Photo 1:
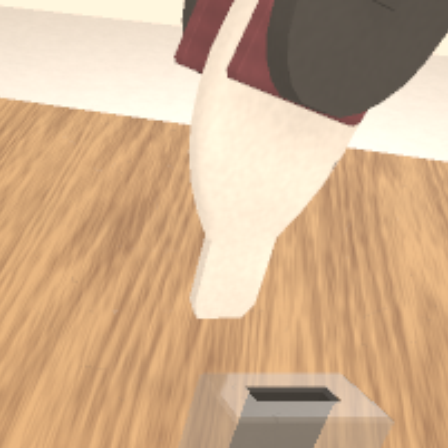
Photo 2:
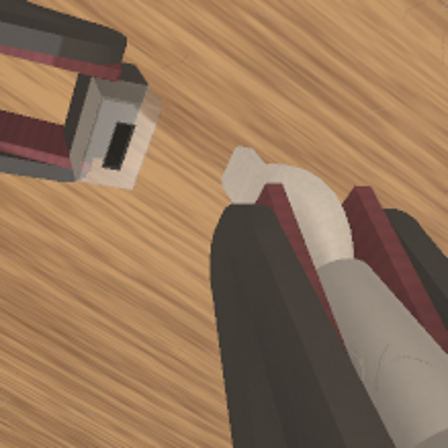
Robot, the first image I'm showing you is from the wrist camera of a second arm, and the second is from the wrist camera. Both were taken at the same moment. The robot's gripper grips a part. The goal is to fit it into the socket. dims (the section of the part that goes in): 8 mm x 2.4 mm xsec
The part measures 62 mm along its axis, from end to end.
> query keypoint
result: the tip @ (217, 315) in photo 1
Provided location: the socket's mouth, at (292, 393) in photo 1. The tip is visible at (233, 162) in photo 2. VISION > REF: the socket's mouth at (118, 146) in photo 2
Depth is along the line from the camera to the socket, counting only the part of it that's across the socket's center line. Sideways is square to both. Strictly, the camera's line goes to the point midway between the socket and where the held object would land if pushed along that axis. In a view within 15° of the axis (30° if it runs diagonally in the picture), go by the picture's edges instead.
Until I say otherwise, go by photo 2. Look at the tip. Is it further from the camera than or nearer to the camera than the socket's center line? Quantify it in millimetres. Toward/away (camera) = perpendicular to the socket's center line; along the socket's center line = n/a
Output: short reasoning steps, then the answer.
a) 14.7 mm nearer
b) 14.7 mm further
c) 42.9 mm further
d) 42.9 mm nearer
Photo 2: tip at (233, 162), socket at (118, 146)
Photo 1: tip at (217, 315), socket at (292, 393)
Let g be the gap along the axis, d the offset away from photo 2's camera, and s the offset to the right in photo 2
s ≈ 15.6 mm
In photo 2 it looks 11.0 mm out along the axis: 0.48 g + 0.87 d - 0.14 s = 11.0
In photo 1 it looks 7.7 mm out along the axis: 0.92 g + 0.39 d + 0.08 s = 7.7
Solving: g = 0.8 mm, d = 14.7 mm
Answer: b
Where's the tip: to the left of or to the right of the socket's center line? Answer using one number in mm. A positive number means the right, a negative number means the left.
15.6
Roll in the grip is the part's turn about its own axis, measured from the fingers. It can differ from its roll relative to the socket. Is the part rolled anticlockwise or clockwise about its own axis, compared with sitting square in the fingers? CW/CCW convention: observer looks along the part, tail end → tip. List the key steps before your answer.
Across its tip, its midline runs from (226, 177) to (240, 148)
Square in the fingers, that would run from (229, 177) to (237, 147)
So it's rolled about 10° clockwise
Answer: clockwise
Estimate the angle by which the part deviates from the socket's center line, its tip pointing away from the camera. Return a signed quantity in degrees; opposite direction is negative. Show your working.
If it were straight, the part would be seen about 36° from end-on
It's seen about 32° from end-on
Its tail end leans 36 - 32 = 4° nearer to the camera, so its tip points further from the camera
Answer: 4
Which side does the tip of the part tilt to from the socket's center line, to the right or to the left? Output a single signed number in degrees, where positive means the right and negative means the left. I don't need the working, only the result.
1
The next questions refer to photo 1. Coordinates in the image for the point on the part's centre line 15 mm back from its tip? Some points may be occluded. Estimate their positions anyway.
(252, 194)
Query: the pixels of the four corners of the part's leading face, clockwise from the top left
(193, 313), (237, 311), (241, 317), (197, 318)
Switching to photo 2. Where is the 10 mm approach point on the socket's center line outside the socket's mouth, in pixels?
(129, 173)
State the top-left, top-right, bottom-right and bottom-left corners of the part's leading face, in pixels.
(235, 147), (244, 148), (231, 178), (222, 176)
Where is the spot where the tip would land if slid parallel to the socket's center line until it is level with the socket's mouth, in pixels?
(231, 160)
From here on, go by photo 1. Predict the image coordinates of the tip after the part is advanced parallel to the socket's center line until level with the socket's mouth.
(215, 321)
